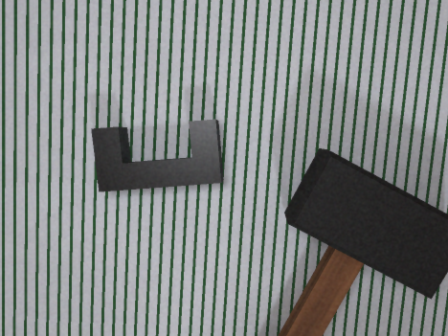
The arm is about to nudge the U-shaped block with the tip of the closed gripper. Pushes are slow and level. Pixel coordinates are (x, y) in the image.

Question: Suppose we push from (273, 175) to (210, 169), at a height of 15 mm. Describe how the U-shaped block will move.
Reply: It slides along with almost no turn.
